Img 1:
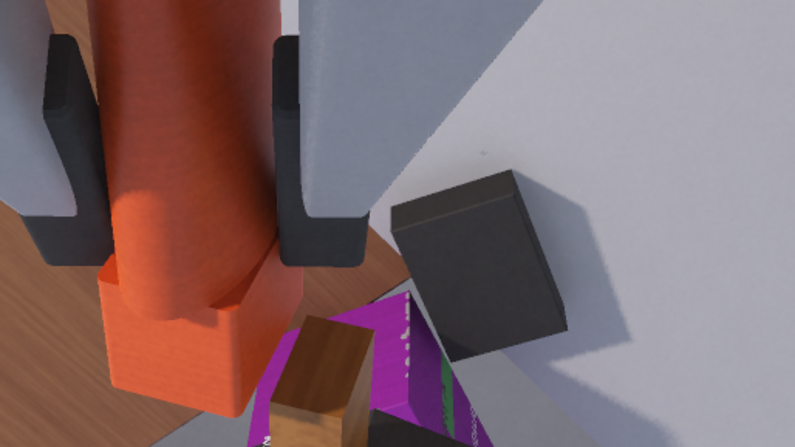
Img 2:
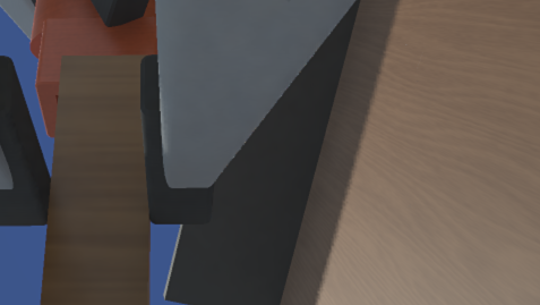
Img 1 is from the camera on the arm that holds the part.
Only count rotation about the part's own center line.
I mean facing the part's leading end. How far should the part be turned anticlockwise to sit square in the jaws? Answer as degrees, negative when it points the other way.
-19
